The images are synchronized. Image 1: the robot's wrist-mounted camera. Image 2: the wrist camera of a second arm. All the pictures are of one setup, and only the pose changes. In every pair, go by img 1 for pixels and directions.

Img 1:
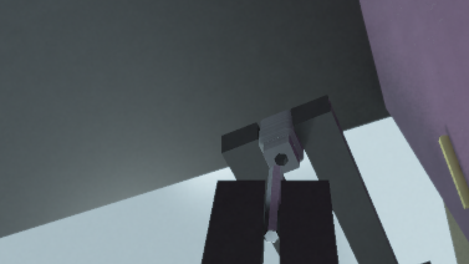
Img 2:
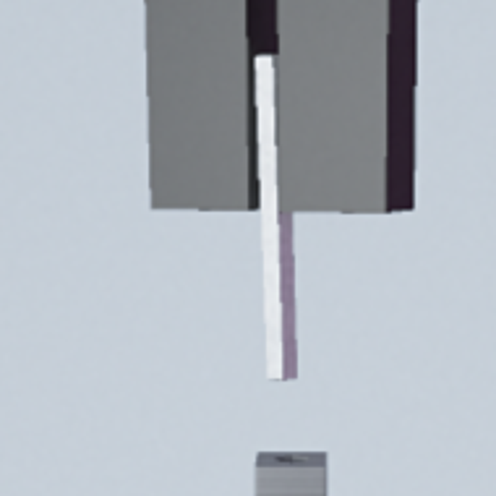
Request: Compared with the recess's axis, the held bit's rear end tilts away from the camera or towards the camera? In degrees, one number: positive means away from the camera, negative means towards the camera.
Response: 1
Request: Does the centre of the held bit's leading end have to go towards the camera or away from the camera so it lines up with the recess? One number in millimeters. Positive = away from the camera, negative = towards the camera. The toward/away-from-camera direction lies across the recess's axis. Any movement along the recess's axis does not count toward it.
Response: 1
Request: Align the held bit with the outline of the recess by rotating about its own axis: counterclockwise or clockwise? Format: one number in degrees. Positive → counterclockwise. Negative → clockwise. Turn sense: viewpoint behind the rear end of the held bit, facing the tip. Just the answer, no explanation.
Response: 0
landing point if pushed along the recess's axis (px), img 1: (276, 157)
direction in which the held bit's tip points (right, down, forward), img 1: [0.03, -0.47, 0.88]

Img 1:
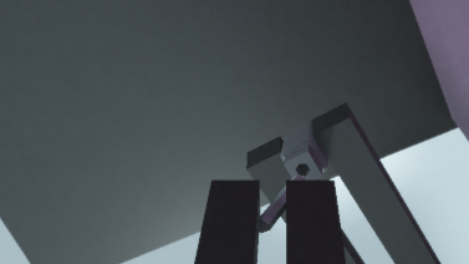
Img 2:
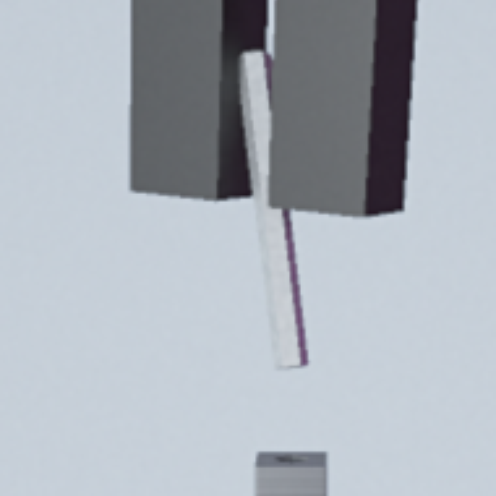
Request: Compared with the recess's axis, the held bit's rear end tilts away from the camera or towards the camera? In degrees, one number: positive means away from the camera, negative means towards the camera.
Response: -4
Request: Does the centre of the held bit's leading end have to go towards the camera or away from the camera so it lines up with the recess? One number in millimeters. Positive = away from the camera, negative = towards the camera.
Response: 1
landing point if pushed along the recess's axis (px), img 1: (300, 166)
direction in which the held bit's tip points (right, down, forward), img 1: [0.27, -0.33, 0.91]

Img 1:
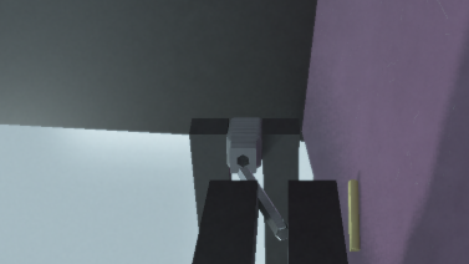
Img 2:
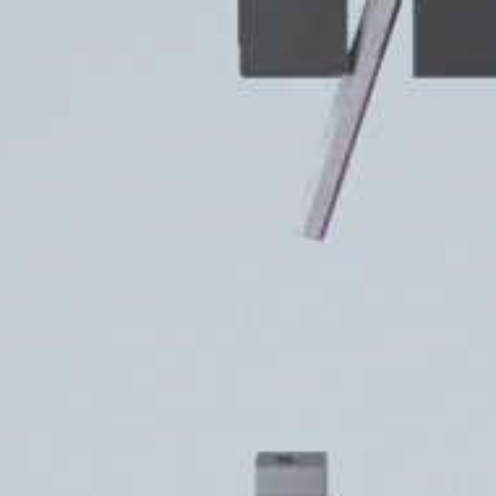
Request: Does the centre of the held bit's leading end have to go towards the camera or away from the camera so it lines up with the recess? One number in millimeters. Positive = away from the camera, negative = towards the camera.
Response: 8
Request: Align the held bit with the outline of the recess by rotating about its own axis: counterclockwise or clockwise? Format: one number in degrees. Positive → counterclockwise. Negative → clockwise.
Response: 21
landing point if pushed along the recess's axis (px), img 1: (248, 138)
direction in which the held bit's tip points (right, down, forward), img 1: [-0.30, -0.44, 0.85]

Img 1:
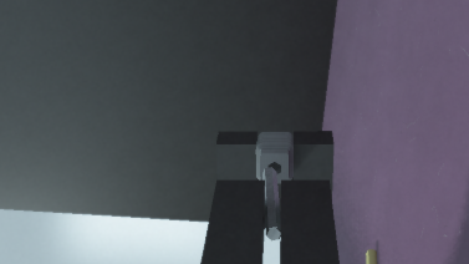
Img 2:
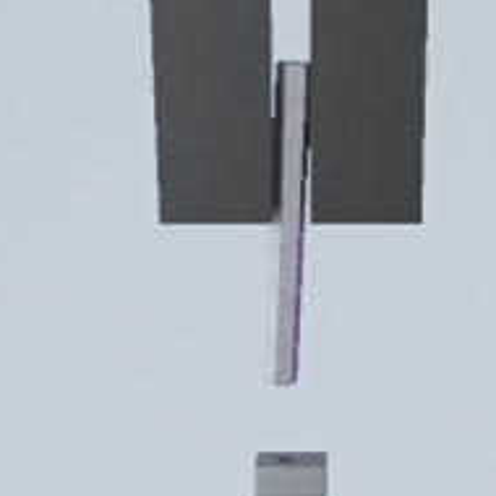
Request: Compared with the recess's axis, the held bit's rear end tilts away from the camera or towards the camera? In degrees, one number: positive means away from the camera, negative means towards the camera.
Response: 8
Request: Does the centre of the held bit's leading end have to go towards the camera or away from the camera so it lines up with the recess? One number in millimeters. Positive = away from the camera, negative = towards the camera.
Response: 1
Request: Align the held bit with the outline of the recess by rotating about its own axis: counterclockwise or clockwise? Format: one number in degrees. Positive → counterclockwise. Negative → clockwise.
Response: 20
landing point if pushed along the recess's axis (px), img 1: (270, 164)
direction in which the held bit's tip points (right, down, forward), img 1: [-0.04, -0.44, 0.90]
